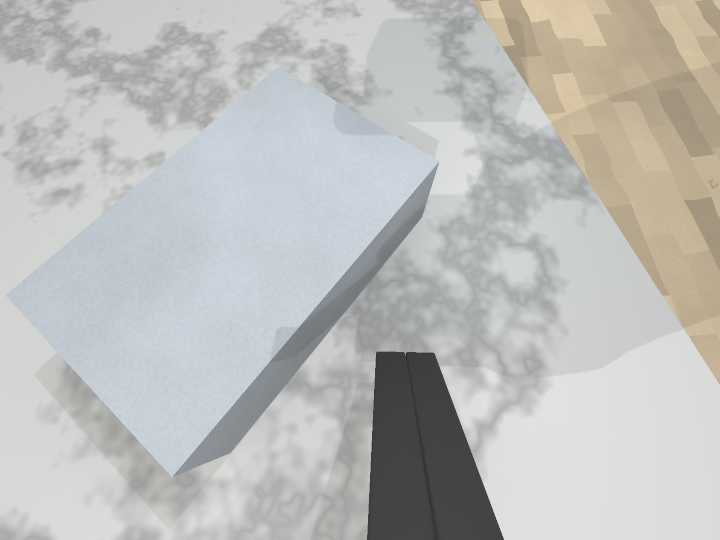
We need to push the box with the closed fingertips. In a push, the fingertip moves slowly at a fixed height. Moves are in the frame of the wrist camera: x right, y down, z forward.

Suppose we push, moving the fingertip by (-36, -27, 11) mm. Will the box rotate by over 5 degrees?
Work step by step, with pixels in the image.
The push goes from (404, 370) to (279, 269).
In the image, it goes mostly left.
The center of mass is at (255, 248). Projected to the push's height, it's at (261, 255).
The push's line passes through the center of mass.
Pushing left, through the center of mass, slides it with almost no turn.
Answer: No
